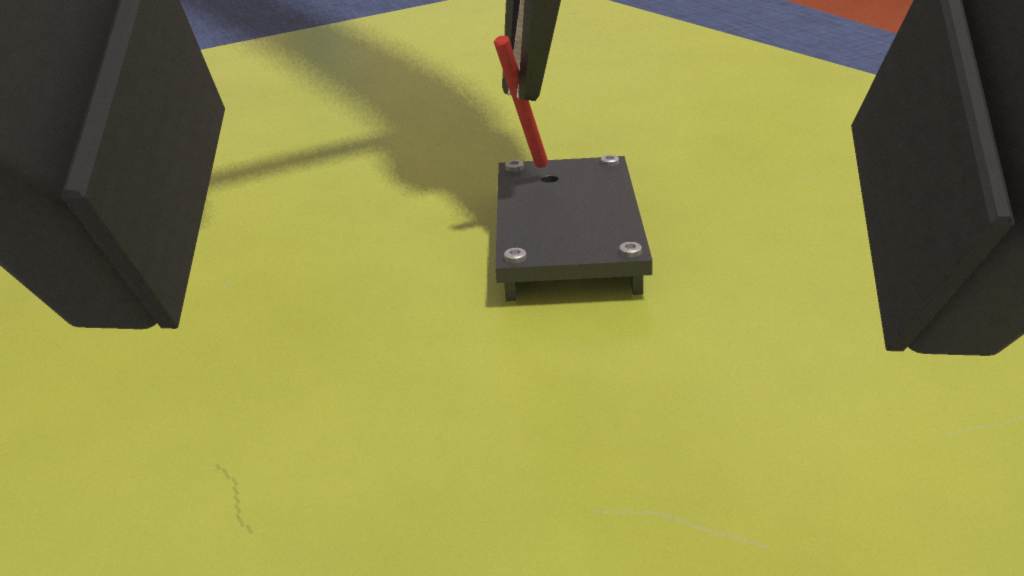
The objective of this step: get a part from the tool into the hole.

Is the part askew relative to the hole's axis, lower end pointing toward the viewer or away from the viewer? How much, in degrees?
17 deg away
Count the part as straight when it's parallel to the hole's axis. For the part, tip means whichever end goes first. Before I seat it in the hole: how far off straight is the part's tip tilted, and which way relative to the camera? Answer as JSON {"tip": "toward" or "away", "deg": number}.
{"tip": "away", "deg": 17}
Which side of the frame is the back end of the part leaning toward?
Left
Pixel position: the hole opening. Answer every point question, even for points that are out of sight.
(549, 178)
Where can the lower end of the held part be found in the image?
(541, 164)
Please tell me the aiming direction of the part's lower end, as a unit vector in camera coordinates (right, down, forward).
[0.27, 0.66, 0.70]
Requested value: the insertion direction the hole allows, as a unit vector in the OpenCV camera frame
[0.06, 0.87, 0.49]
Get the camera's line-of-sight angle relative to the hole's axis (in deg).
67
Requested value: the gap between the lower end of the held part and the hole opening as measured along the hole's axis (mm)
5.1
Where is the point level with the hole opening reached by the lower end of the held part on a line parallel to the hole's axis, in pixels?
(542, 178)
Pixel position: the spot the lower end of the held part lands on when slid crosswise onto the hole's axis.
(549, 164)
